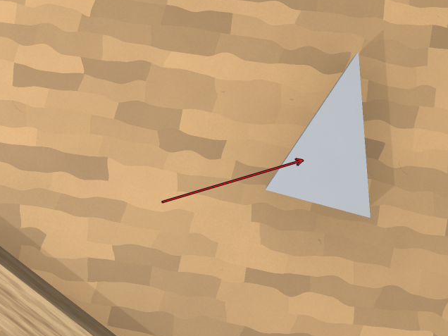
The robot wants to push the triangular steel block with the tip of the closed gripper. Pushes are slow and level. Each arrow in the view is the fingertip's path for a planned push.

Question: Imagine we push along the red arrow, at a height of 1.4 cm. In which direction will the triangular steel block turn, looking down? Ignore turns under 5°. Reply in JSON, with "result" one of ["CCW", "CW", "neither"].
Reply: {"result": "CCW"}
